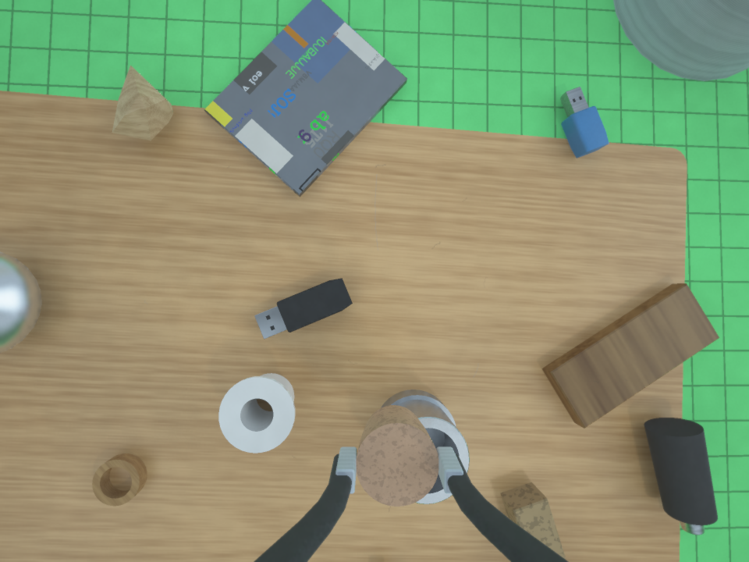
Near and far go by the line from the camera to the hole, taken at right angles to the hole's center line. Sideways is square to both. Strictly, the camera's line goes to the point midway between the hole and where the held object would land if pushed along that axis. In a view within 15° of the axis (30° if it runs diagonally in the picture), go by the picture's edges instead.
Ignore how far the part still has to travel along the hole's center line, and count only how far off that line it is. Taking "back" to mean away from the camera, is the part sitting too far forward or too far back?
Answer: too far forward
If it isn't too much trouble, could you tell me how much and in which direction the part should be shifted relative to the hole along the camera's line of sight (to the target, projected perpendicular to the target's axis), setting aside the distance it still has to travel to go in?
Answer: 16.7 mm away from the camera
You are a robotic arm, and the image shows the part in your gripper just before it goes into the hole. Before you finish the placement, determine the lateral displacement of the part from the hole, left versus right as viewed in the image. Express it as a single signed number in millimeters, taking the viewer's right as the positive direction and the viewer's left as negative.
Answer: -8.7 mm
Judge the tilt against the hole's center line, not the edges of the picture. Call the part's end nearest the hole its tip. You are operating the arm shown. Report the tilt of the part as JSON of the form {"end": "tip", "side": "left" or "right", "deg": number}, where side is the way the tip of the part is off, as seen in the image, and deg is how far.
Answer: {"end": "tip", "side": "right", "deg": 4.1}
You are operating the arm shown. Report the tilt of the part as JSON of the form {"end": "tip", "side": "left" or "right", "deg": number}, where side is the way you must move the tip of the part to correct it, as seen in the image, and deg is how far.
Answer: {"end": "tip", "side": "left", "deg": 4.1}
